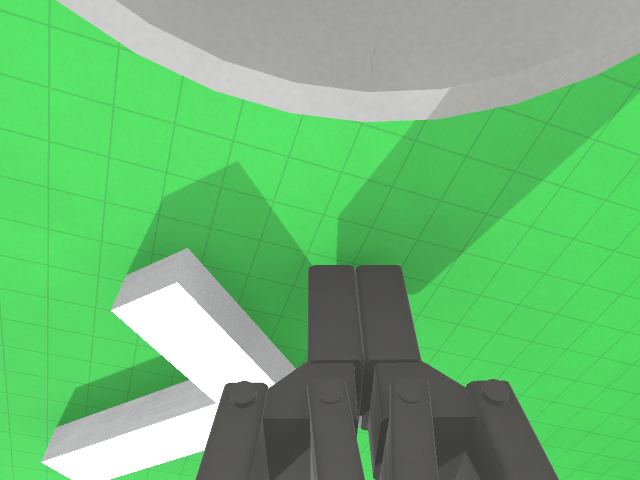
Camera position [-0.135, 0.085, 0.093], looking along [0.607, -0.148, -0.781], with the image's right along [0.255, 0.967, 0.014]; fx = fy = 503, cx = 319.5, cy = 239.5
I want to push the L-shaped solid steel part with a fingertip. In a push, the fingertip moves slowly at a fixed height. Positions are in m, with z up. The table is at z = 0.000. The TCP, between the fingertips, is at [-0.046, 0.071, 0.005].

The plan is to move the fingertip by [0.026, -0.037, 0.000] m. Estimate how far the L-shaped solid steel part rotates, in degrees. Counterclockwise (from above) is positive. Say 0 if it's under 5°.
-16

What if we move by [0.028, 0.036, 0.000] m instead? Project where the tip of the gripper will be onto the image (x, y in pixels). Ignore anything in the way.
[505, 348]

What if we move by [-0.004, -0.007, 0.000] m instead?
[323, 297]

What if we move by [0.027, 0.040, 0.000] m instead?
[520, 342]
